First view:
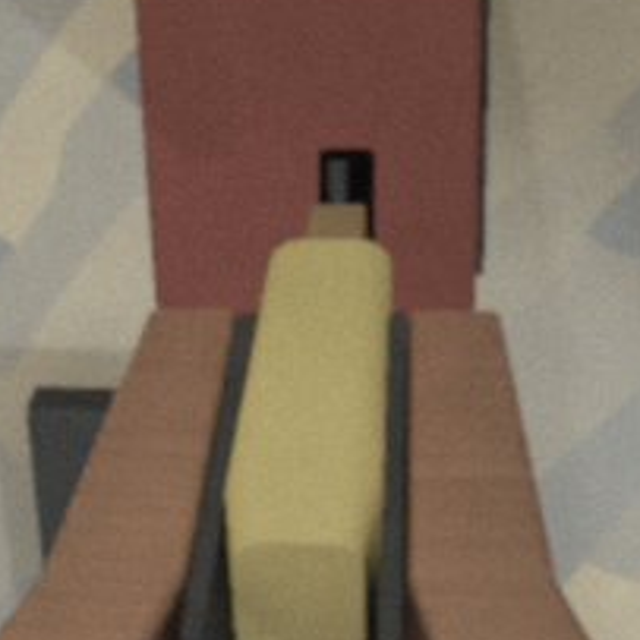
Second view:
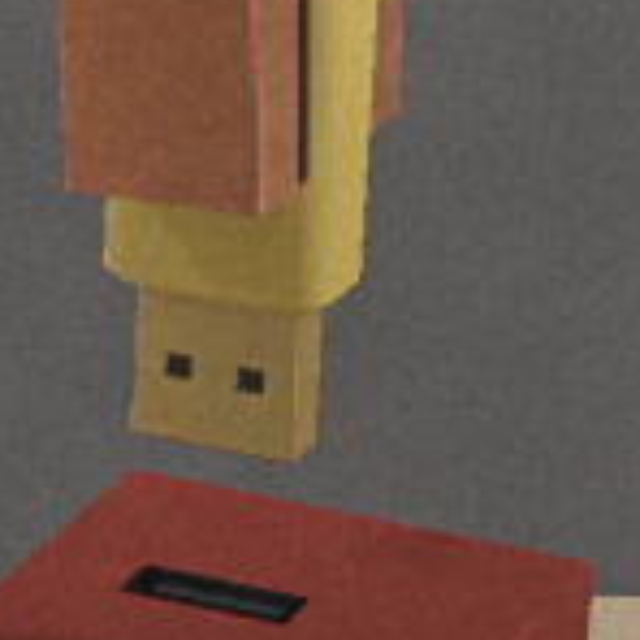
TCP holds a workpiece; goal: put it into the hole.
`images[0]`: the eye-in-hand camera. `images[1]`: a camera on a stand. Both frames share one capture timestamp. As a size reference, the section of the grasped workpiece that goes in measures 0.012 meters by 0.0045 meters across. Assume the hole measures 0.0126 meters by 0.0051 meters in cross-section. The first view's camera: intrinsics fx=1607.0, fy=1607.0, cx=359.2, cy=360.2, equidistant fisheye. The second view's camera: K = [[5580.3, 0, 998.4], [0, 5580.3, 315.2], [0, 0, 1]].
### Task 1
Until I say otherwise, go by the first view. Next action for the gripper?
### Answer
It's lined up and straight, so slide it straight in.
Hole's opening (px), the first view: [347, 213]
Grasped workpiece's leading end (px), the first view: [339, 268]
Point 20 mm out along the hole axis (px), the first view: [337, 311]
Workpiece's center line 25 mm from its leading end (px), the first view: [323, 418]
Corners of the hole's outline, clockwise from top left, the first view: [317, 148], [374, 148], [376, 276], [320, 276]
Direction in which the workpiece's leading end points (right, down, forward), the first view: [0.03, -0.47, 0.88]
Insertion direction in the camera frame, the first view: [0.03, -0.48, 0.88]
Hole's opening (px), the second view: [214, 594]
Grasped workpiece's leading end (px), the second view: [223, 438]
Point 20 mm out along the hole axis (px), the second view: [228, 329]
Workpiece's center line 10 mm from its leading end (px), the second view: [230, 304]
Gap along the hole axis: 11.7 mm
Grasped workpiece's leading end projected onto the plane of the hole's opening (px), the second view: [215, 593]
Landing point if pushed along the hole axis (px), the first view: [344, 214]
